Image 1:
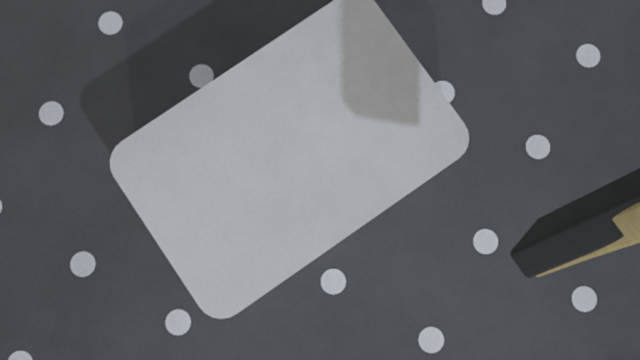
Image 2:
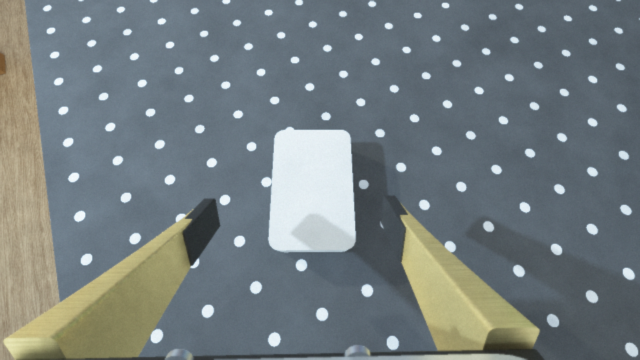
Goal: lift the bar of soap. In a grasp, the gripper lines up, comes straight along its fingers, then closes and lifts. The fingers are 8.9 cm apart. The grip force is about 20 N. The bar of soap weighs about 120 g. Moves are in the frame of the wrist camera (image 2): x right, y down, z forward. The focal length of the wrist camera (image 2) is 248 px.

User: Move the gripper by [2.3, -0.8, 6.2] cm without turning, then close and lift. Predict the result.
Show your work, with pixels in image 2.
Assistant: Open fingertips: [279, 192] and [391, 190]
Their height above the table: 1.1 cm
Way in: a finger hits the bar of soap at [269, 218].
Answer: A finger hits the bar of soap on the way in.
